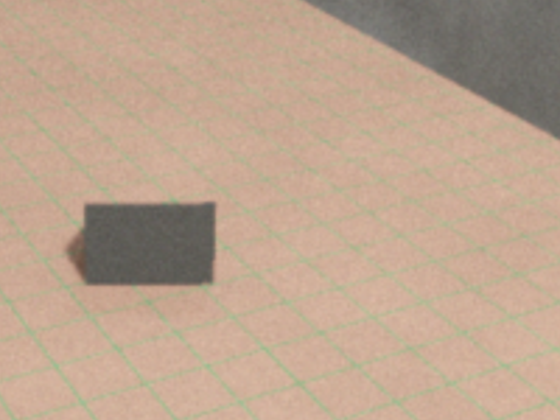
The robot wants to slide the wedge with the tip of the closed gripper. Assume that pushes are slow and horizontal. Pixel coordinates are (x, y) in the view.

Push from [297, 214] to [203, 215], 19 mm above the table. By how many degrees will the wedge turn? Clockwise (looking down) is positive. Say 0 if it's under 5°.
9
